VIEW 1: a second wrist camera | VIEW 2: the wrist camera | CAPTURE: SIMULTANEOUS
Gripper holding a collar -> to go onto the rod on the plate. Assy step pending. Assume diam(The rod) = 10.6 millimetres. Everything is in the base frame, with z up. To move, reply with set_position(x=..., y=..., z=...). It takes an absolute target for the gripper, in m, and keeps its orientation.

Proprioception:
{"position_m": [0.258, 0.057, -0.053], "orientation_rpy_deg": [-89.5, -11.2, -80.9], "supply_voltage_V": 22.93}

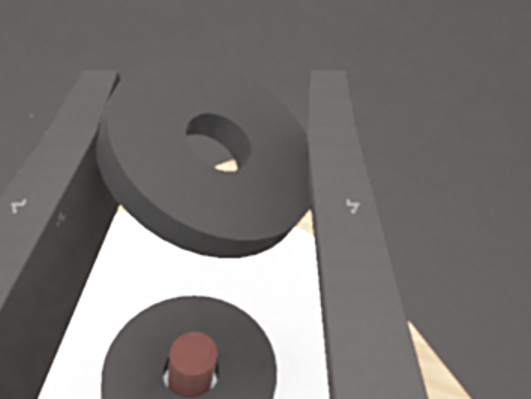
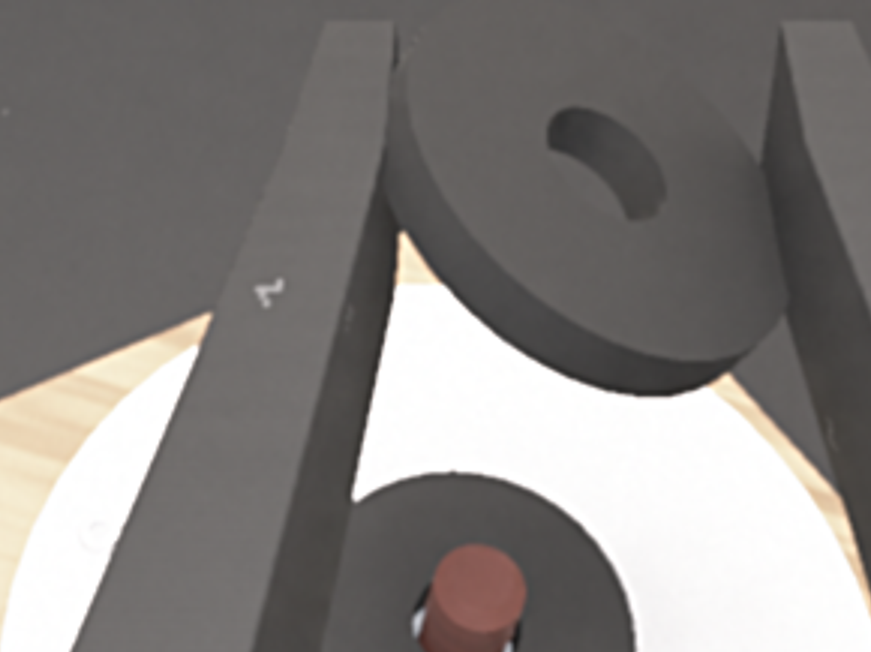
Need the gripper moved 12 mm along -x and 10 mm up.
set_position(x=0.246, y=0.057, z=-0.043)

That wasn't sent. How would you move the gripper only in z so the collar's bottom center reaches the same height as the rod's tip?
set_position(x=0.258, y=0.057, z=-0.111)
